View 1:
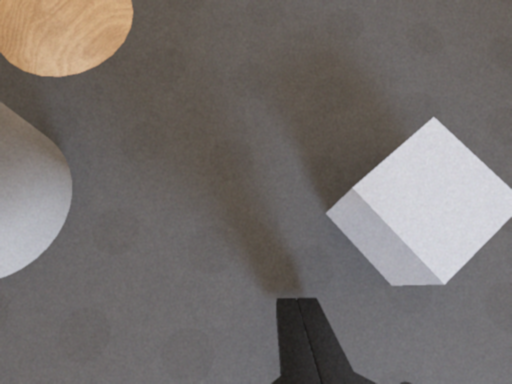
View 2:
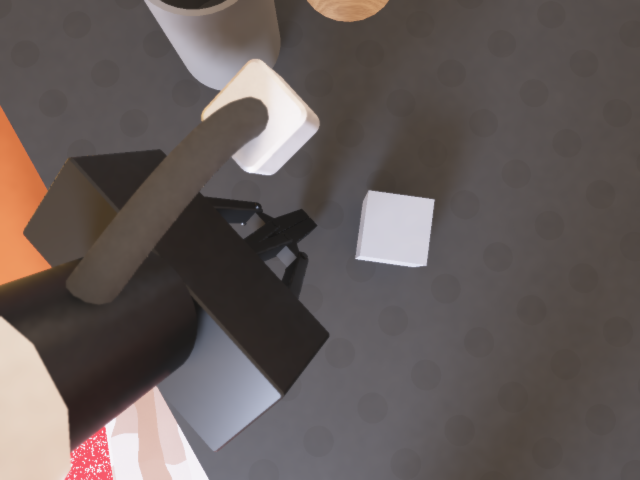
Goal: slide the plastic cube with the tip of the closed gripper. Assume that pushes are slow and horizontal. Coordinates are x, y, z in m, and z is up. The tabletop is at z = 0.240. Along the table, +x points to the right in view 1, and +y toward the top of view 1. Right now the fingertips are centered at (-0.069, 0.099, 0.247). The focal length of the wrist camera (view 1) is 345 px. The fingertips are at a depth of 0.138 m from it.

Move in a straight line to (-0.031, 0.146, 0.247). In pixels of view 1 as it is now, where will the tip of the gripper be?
(379, 193)

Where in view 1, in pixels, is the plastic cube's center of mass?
(411, 208)

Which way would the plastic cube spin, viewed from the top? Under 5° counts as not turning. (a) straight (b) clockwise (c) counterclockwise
b
